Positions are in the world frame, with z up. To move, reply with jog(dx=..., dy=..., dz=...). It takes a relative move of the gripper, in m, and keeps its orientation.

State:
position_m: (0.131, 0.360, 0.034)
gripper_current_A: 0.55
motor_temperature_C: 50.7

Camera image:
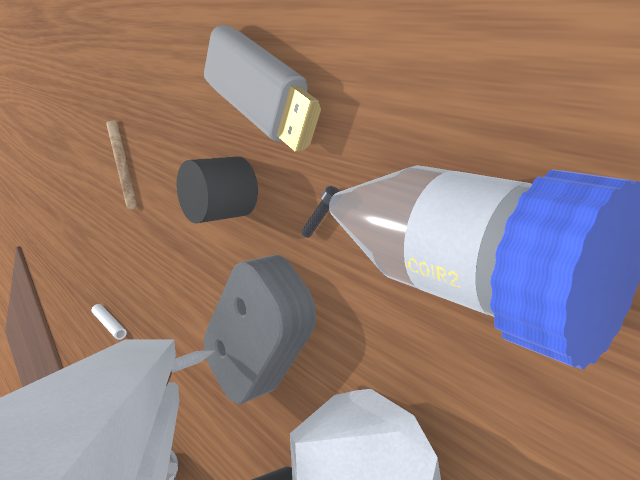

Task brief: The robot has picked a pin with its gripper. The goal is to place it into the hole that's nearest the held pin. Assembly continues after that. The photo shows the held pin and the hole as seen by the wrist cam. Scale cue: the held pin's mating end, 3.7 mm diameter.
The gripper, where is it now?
(0.131, 0.360, 0.034)
